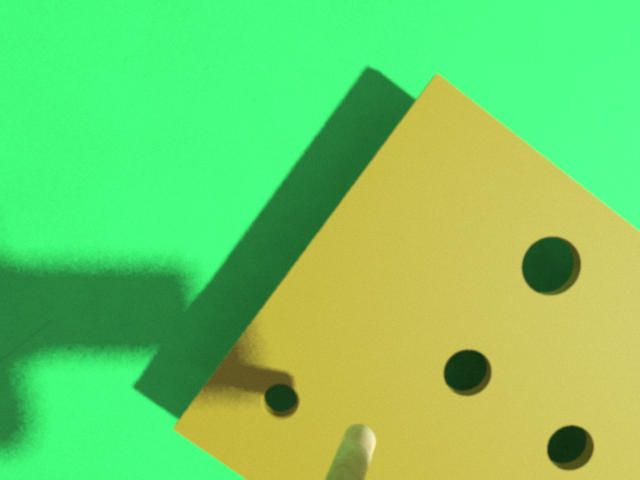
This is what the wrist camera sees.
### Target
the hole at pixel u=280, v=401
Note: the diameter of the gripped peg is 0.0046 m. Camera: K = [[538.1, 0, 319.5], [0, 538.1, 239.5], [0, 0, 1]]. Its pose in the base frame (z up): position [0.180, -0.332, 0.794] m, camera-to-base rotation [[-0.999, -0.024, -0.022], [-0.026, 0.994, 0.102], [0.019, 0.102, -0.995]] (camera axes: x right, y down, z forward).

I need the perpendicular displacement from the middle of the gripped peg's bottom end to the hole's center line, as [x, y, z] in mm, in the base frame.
[11.9, -0.1, 0.0]
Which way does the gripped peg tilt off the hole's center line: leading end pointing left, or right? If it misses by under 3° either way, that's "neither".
right
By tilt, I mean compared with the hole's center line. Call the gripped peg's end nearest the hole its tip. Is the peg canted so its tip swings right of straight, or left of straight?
Right
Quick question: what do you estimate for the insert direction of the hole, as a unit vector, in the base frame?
[0.00, 0.00, -1.00]
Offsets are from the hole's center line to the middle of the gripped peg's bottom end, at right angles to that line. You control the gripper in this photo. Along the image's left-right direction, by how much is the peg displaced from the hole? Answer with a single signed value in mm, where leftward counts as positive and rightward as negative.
-11.9 mm
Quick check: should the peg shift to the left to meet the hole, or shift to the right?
It should shift to the left.
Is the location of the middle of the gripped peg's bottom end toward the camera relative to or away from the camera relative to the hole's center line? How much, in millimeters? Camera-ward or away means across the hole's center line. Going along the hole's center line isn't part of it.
0.7 mm away
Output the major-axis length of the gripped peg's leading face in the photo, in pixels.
33
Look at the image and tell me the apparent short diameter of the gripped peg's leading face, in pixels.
29
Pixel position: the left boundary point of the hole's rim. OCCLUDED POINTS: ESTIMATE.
(262, 401)
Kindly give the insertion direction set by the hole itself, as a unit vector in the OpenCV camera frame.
[-0.02, -0.10, 0.99]
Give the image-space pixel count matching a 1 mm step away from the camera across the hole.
5.9
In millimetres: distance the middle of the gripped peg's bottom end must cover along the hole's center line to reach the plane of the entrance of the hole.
12.8 mm
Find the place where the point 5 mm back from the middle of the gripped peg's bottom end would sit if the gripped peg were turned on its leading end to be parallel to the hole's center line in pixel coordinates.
(363, 457)
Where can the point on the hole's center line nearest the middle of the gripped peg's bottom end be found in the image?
(275, 437)
